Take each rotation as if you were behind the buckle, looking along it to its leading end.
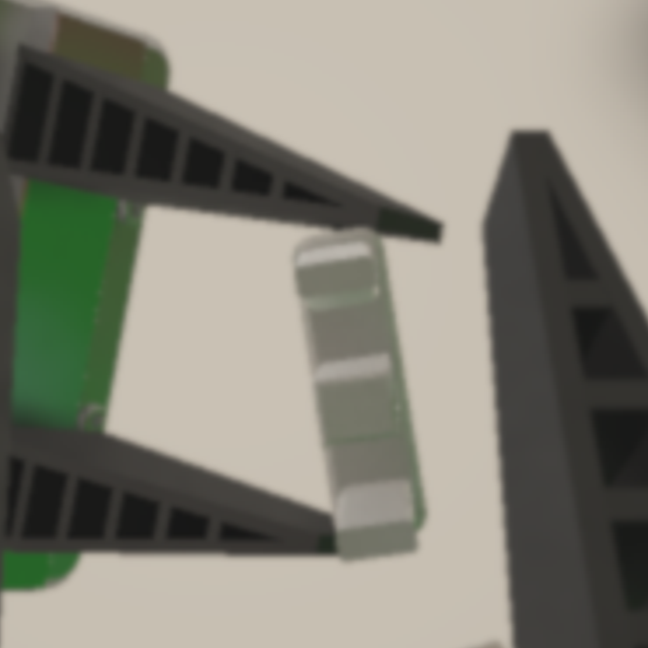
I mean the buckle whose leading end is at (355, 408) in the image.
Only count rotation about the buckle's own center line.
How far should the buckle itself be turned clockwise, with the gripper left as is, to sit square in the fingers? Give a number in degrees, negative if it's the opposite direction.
-19
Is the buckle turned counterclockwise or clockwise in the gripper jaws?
Clockwise
